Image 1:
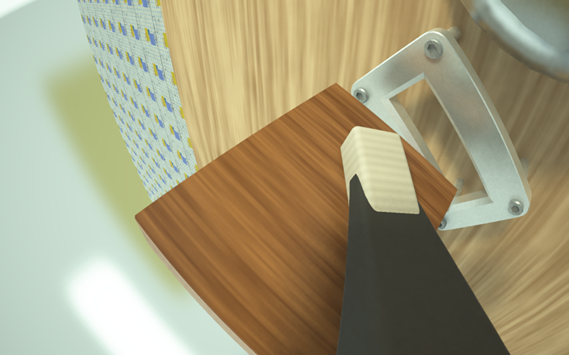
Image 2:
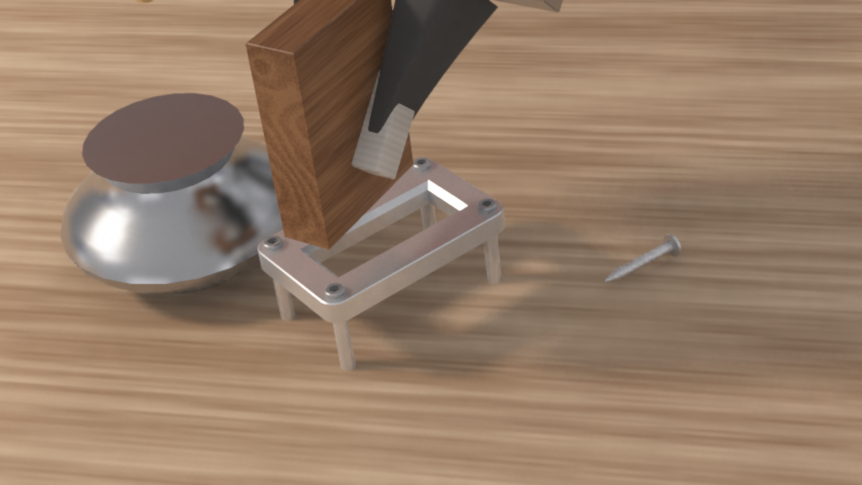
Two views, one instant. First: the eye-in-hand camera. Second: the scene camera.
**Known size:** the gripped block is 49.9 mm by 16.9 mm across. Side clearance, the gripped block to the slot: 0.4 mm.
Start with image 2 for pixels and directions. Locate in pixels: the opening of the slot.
(384, 227)
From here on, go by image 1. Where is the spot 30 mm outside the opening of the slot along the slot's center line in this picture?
(408, 197)
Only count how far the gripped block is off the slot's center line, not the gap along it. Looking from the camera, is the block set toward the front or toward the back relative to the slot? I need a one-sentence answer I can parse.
It is set toward the front.
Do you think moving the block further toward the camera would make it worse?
Yes
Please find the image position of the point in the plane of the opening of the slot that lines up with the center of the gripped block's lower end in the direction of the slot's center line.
(410, 122)
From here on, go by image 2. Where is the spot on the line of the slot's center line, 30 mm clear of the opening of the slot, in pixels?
(373, 153)
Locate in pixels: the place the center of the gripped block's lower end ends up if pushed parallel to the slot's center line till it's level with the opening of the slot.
(359, 252)
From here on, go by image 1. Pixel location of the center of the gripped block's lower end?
(385, 149)
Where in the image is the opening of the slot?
(439, 149)
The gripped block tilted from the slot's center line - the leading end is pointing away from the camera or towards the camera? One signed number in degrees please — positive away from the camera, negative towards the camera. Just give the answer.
0
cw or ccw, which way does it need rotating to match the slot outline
cw
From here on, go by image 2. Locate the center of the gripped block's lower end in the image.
(350, 200)
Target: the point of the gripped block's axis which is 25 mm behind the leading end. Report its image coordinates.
(339, 135)
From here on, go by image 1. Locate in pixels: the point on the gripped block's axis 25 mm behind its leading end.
(342, 194)
